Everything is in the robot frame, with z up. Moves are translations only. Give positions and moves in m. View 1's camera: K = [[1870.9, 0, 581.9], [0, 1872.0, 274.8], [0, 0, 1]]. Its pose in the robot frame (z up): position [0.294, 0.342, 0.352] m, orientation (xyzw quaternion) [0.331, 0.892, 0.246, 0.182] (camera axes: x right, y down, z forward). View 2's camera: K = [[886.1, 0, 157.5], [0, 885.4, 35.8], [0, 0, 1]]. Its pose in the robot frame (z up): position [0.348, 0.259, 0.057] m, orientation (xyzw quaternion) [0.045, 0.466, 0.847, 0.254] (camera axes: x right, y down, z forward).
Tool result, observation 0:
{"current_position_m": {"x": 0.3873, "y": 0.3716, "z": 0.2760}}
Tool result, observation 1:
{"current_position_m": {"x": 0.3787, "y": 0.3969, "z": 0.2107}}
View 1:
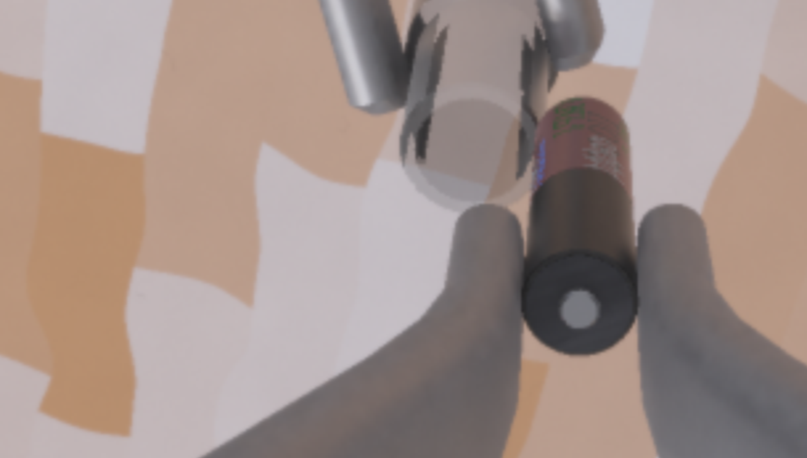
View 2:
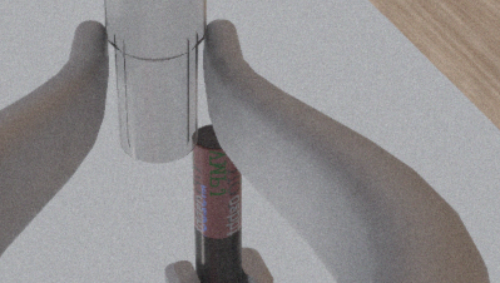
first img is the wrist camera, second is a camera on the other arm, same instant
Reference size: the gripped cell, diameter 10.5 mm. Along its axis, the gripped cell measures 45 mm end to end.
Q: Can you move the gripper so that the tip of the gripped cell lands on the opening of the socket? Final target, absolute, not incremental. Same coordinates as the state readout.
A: {"x": 0.3886, "y": 0.3897, "z": 0.2121}

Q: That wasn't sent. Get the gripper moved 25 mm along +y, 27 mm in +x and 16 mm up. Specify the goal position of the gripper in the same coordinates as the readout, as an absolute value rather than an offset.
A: {"x": 0.4057, "y": 0.4219, "z": 0.2267}

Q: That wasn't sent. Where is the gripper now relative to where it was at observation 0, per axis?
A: {"x": -0.0086, "y": 0.0253, "z": -0.0653}
